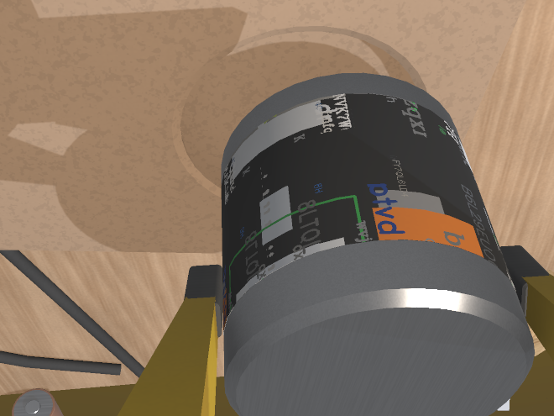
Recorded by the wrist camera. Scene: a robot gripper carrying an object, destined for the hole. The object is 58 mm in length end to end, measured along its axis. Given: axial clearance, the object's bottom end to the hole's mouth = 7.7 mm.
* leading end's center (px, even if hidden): (338, 163)
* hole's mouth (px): (301, 132)
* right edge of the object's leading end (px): (448, 146)
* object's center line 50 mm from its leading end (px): (372, 351)
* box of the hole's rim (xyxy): [181, 34, 420, 207]

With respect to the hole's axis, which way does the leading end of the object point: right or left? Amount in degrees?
0°

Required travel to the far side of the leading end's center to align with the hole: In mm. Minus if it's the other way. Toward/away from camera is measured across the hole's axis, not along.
-4

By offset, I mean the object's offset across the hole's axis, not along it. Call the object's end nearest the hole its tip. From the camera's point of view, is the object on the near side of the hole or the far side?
The far side.

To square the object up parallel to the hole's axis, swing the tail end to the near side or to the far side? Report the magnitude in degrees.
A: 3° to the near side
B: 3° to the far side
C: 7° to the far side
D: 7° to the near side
B

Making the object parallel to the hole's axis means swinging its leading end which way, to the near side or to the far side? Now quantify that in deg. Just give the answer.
near side, 3°

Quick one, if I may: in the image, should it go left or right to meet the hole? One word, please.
left
